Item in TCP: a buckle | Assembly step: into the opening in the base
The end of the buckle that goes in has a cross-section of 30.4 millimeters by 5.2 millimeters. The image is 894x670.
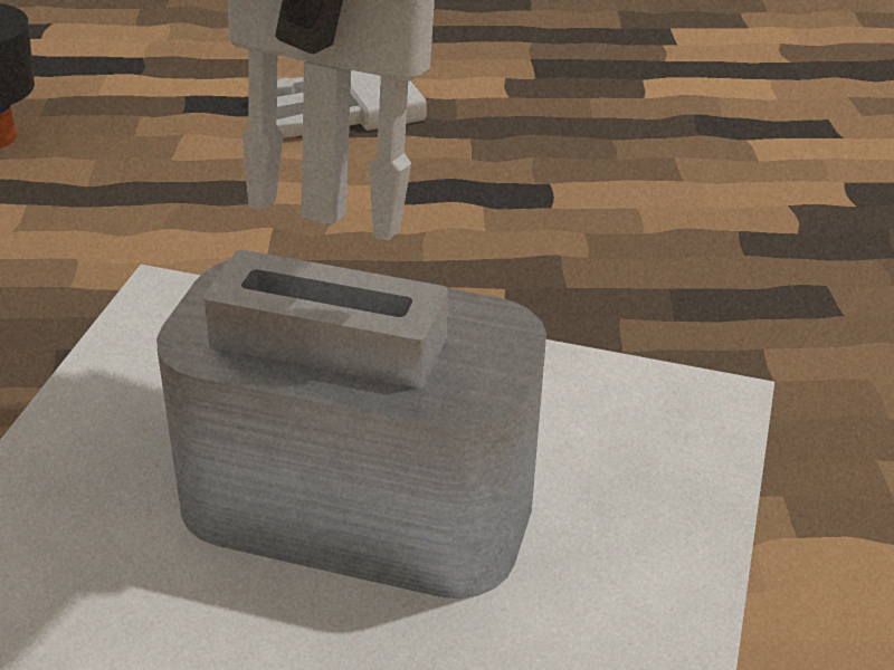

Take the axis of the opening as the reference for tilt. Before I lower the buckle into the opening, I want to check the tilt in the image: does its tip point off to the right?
No

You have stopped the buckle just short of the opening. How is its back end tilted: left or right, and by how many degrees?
Right, 3.8°

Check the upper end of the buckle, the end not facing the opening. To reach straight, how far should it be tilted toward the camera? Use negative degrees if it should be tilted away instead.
9.8°

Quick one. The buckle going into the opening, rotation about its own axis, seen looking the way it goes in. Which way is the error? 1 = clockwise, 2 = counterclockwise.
1

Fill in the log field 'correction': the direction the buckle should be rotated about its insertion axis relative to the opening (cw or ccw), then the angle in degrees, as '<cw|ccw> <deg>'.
ccw 7.9

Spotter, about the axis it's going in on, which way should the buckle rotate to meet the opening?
Counterclockwise
